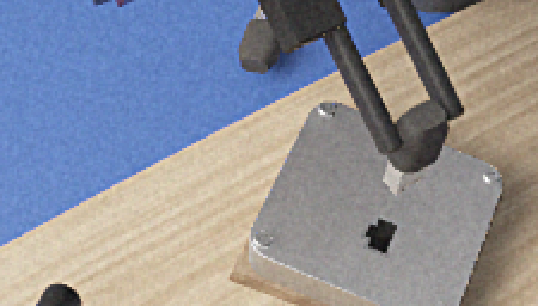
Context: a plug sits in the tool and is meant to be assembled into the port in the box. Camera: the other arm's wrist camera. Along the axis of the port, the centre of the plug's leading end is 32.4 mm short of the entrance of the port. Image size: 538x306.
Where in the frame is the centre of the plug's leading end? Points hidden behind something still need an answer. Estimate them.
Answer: [403, 180]

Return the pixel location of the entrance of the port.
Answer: [382, 235]

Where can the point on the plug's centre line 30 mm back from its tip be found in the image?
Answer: [422, 125]

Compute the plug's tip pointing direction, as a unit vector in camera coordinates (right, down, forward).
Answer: [-0.20, 0.50, 0.84]

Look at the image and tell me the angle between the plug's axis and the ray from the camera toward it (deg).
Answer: 34°

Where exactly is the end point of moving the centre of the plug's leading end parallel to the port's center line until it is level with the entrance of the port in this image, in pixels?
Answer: [387, 226]

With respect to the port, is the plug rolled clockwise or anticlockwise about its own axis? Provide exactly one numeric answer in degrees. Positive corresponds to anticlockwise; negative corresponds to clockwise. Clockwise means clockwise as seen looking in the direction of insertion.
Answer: -33

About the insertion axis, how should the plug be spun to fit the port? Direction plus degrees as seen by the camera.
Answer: CCW 33°

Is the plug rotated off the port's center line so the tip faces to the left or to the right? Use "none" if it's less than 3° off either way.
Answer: none

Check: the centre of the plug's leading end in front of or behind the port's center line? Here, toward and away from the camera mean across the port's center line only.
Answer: behind

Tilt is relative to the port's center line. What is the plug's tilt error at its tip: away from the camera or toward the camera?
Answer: The tip is off by 3° toward the camera.
